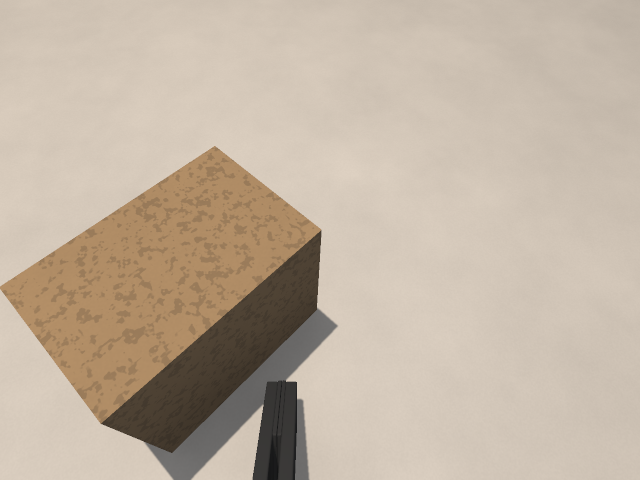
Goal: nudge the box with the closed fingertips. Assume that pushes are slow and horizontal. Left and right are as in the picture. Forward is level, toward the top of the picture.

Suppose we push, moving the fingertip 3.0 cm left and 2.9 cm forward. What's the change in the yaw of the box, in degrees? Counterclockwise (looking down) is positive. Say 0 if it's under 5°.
0

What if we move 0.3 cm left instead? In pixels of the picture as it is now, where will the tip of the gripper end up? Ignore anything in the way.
(275, 403)
